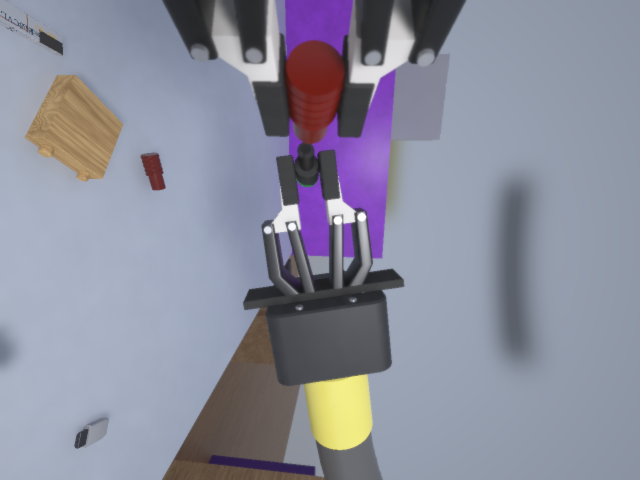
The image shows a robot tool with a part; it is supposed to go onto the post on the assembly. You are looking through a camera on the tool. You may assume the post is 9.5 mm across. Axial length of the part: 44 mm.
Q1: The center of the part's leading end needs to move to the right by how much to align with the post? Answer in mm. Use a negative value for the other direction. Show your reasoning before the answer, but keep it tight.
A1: Leading end at (310, 127), post at (305, 148)
Gap along the axis ≈ 20.2 mm
Pushed straight on, it lands at (310, 144)
Its miss has a component of 5.2 px to the right
Scale that way ≈ 1.84 px/mm
Offset = 5.2 / 1.84 = 2.8 mm
Answer: -2.8

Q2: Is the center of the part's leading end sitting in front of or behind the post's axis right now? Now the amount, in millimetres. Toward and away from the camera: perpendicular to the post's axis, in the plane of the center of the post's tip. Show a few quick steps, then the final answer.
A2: Leading end at (310, 127), post at (305, 148)
Gap along the axis ≈ 20.2 mm
Pushed straight on, it lands at (310, 144)
Its miss has a component of 4.6 px away from the viewer
Scale that way ≈ 1.8 px/mm
Offset = 4.6 / 1.8 = 2.6 mm
Answer: behind, 2.6 mm

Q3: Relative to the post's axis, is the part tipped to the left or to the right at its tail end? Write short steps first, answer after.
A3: Leading end at (310, 127)
30 mm back along its center line: (313, 91)
If it were straight, that would be at (309, 91)
The difference has a component of 3.9 px to the right
At about 2.67 px/mm, that's 3.9 / 2.67 = 1.5 mm
Its tail end leans asin(1.5 / 30) = 3° that way, so its leading end points to the left
Answer: right

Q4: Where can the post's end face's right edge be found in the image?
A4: (310, 148)

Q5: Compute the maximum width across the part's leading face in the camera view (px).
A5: 34 px

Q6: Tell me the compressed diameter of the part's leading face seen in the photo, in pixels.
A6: 33 px

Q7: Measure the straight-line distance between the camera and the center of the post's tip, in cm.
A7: 16.8 cm
